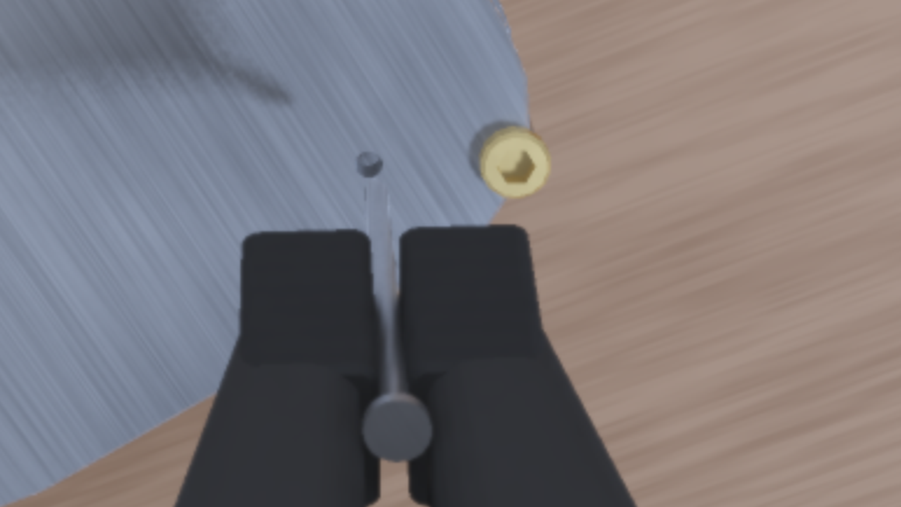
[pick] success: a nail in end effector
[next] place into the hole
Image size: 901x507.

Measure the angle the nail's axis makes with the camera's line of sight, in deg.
21°
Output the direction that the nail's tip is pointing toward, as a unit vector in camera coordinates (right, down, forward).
[0.02, -0.28, 0.96]
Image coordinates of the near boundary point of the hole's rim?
(367, 151)
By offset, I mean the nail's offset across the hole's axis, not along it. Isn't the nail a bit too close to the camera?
Yes
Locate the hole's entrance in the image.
(368, 164)
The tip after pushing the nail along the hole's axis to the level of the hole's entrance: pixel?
(371, 140)
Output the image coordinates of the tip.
(374, 179)
